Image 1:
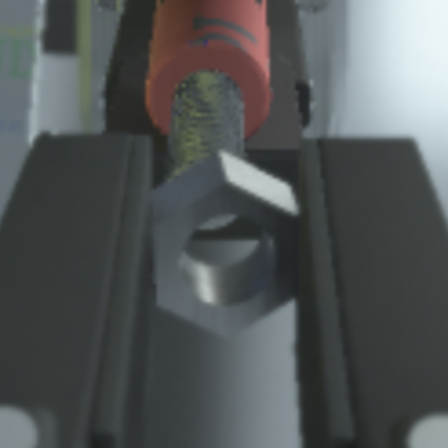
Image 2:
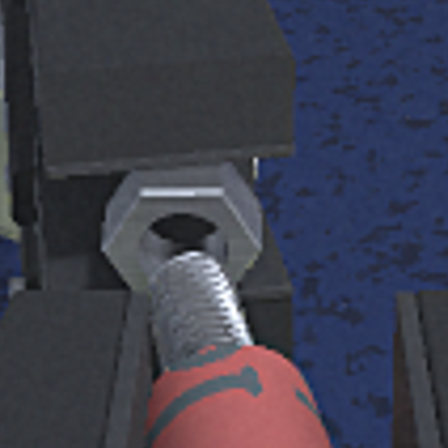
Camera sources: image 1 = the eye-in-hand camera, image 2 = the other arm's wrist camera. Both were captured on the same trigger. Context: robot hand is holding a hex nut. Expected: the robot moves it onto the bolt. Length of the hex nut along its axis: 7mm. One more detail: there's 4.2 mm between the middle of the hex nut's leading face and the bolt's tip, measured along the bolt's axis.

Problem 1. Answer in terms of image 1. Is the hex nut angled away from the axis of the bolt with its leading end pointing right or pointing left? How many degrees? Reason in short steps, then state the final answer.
Leading end at (219, 224)
10 mm back along its center line: (233, 279)
If it were straight, that would be at (218, 296)
The difference has a component of 14.3 px right
At about 11.74 px/mm, that's 14.3 / 11.74 = 1.2 mm
Its tail end leans asin(1.2 / 10) = 7° that way, so its leading end points left
Answer: 7° left

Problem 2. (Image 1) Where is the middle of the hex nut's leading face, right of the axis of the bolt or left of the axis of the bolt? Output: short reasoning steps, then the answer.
Leading end at (219, 224), bolt at (204, 197)
Gap along the axis ≈ 4.2 mm
Pushed straight on, it lands at (219, 197)
Its miss has a component of 15.3 px right
Scale that way ≈ 10.38 px/mm
Offset = 15.3 / 10.38 = 1.5 mm
Answer: right

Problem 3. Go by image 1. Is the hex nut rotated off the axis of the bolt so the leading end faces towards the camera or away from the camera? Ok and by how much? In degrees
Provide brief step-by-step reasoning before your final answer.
Leading end at (219, 224)
10 mm back along its center line: (233, 279)
If it were straight, that would be at (218, 296)
The difference has a component of 15.9 px towards the camera
At about 9.87 px/mm, that's 15.9 / 9.87 = 1.6 mm
Its tail end leans asin(1.6 / 10) = 9° that way, so its leading end points away from the camera
Answer: 9° away

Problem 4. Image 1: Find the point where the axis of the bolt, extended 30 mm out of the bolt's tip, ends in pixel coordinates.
(196, 440)

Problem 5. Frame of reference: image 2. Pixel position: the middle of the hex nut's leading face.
(182, 251)

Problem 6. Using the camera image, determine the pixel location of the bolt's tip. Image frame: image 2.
(189, 291)

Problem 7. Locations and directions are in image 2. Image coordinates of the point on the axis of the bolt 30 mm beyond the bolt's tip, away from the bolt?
(149, 140)

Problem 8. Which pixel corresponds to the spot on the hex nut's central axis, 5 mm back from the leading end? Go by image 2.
(183, 218)

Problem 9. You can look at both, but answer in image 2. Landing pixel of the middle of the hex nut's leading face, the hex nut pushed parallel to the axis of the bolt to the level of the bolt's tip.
(188, 276)

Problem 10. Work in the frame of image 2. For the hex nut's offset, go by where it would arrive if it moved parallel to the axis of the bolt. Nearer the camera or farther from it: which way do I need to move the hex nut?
Farther from it.

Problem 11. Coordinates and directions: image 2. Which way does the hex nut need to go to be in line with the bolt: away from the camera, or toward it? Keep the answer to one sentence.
It needs to go away from the camera.
